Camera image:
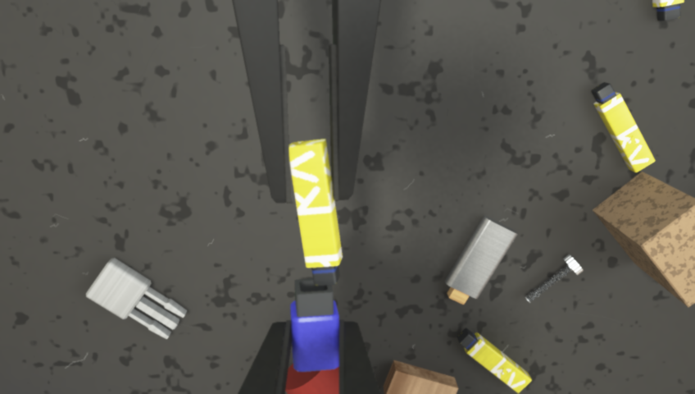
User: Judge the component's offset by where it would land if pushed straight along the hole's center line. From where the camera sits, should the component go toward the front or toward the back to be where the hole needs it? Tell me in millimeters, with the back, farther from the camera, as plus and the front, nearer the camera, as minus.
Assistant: -2 mm
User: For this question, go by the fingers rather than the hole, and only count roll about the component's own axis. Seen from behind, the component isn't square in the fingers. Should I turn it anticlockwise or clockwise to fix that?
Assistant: anticlockwise
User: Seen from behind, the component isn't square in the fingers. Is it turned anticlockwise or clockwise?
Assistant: clockwise
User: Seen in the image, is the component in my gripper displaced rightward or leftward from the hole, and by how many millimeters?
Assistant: Rightward, 4 mm
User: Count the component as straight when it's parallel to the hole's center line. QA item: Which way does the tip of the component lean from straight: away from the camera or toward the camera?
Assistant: The tip leans 2° toward the camera.
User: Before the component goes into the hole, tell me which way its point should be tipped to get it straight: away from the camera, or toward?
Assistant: Away
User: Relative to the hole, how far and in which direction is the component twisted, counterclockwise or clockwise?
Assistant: It's twisted 16° clockwise.
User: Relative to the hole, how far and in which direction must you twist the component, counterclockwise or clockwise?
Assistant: Twist it 16° counterclockwise.
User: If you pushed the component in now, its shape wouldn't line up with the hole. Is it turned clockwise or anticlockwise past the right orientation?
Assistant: It's turned clockwise past it.
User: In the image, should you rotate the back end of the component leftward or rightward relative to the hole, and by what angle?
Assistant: Rightward, 7°
